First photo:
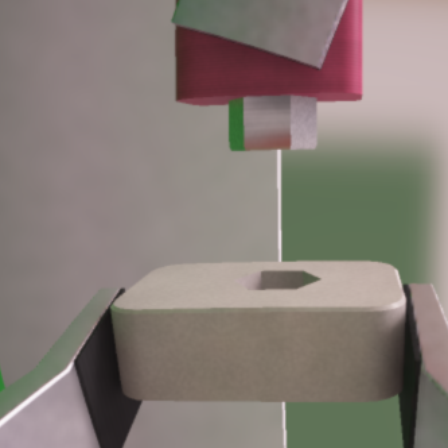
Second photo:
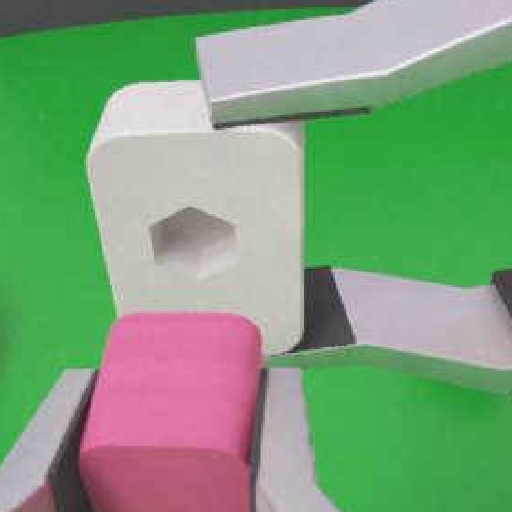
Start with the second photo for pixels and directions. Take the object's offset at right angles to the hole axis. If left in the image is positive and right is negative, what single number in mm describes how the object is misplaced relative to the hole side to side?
-3.3 mm

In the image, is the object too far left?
No

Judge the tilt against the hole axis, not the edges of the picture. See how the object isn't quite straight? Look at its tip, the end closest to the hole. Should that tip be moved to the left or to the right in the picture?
Left

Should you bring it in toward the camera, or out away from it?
Out away from it

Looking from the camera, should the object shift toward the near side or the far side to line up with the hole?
Far side
